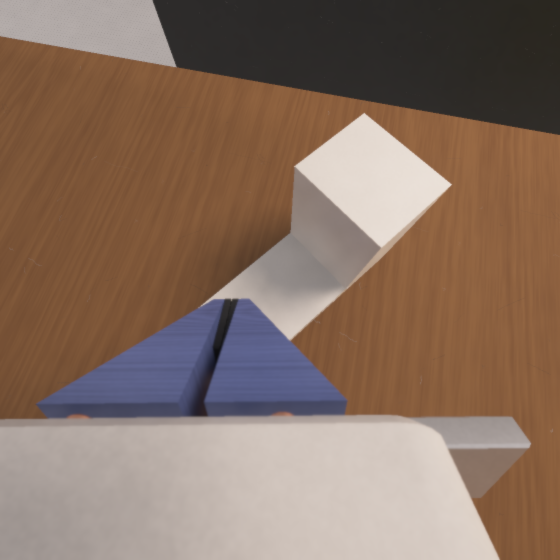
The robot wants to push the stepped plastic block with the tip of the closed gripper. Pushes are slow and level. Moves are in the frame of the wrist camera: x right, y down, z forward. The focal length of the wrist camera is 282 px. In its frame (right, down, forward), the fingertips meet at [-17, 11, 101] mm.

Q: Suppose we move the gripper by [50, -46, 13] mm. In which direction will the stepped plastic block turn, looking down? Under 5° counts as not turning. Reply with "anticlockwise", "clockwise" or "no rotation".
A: no rotation
